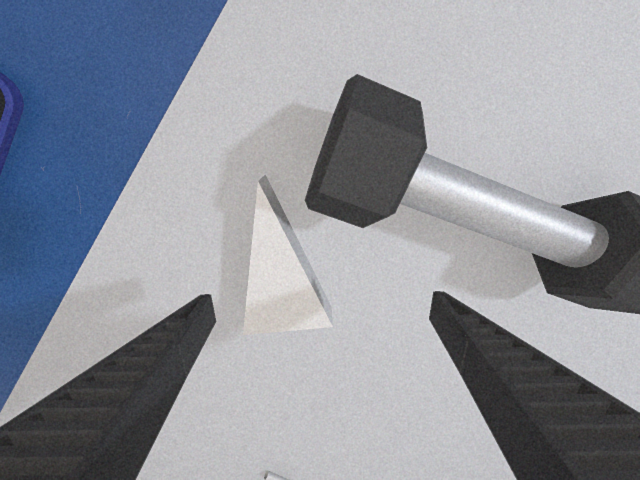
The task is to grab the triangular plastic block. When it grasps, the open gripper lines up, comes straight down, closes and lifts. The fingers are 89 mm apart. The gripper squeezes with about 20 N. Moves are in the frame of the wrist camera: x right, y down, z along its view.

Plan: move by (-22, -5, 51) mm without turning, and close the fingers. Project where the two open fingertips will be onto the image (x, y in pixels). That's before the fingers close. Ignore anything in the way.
(209, 278) and (359, 276)

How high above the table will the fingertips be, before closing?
6 mm

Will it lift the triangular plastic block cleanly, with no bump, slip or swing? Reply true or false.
true

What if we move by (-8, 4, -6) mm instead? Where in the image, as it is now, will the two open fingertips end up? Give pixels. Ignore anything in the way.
(187, 321) and (417, 318)

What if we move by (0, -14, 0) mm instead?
(214, 272) and (430, 270)
